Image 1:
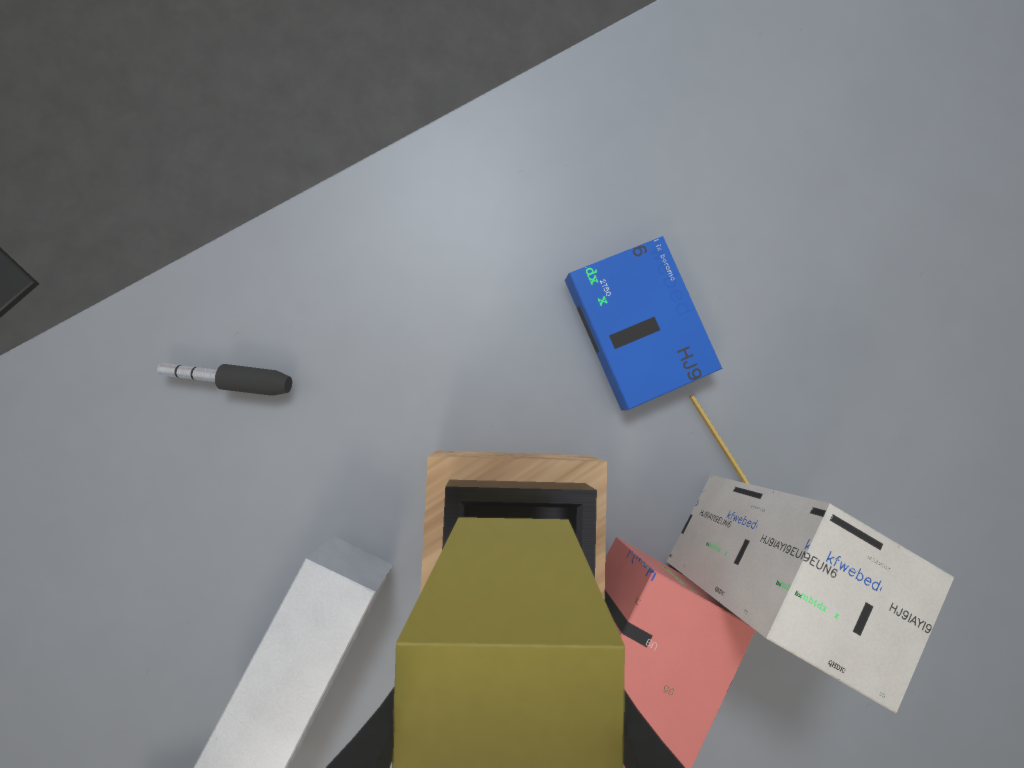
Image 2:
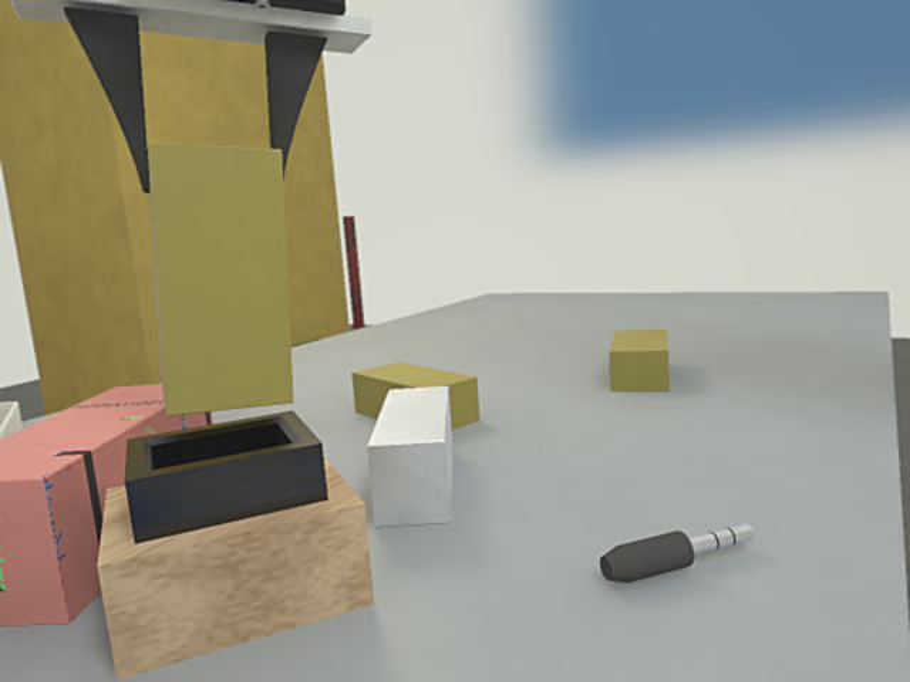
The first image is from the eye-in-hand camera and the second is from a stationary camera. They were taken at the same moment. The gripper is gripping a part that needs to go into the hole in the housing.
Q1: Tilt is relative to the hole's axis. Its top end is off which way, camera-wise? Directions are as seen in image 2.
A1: Away from the camera.
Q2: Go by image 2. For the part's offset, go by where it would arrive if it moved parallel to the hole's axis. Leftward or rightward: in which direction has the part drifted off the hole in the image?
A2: Rightward
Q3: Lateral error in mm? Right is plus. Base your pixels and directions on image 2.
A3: 4.0 mm
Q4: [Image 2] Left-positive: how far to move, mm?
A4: 4.0 mm
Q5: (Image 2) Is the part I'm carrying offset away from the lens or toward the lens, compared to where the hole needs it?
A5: It's offset toward the lens.
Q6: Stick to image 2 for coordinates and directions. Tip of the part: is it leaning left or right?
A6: Left.
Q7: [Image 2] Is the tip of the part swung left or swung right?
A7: It's swung left.
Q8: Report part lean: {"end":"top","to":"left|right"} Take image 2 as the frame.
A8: {"end":"top","to":"right"}
